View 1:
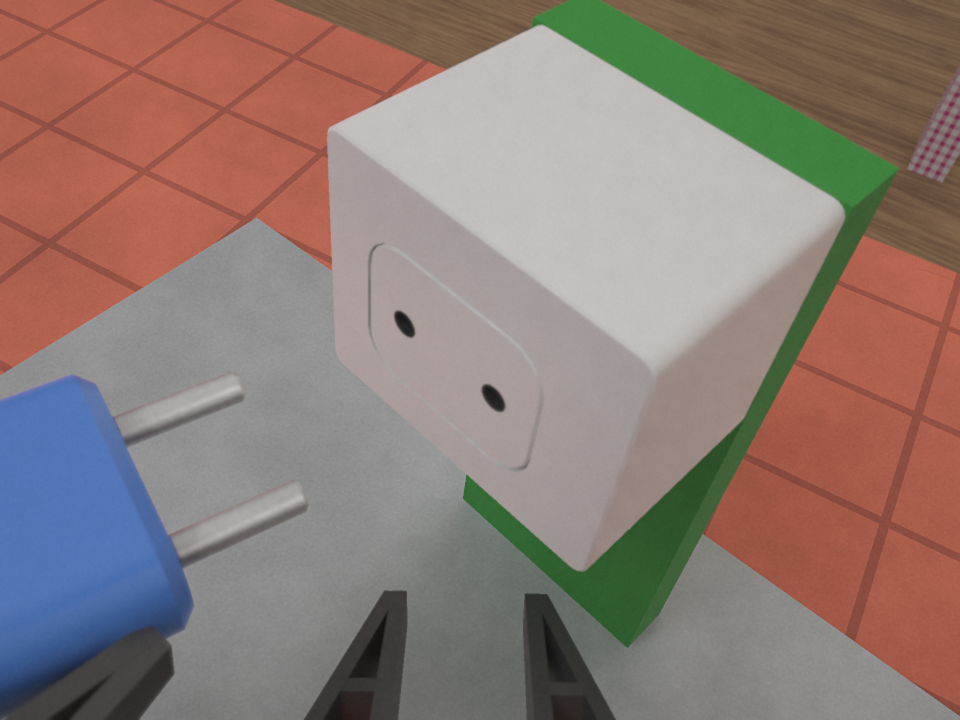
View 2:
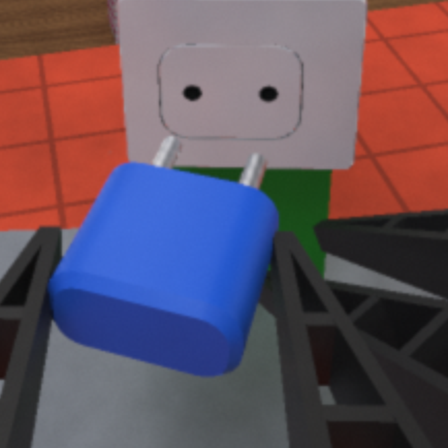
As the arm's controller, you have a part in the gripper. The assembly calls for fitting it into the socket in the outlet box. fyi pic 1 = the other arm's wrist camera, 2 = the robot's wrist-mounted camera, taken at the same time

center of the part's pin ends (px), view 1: (270, 437)
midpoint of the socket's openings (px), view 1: (447, 360)
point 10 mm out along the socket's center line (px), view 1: (397, 395)
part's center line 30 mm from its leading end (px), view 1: (32, 537)
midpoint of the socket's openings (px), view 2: (230, 93)
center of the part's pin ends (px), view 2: (215, 151)
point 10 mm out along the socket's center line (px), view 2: (229, 117)
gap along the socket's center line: 29.9 mm
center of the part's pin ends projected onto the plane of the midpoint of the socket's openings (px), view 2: (218, 75)
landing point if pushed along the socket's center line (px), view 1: (436, 325)
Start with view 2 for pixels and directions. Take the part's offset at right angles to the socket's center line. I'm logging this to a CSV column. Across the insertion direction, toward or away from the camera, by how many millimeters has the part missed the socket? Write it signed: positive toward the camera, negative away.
5.1
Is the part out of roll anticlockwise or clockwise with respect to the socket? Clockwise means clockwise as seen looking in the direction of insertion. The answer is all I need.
clockwise
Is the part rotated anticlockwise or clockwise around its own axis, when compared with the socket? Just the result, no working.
clockwise
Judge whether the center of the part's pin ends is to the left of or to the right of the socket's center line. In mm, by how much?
left, 3.1 mm
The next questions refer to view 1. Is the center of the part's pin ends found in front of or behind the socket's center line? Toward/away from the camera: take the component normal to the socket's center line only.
in front
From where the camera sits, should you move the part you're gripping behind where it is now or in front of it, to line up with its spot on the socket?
Behind
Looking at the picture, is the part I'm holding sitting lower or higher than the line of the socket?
higher
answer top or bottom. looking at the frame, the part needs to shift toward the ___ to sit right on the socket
bottom
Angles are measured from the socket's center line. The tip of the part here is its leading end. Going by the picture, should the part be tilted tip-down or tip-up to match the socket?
tip-up
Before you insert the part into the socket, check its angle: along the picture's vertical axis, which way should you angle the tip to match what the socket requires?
Up
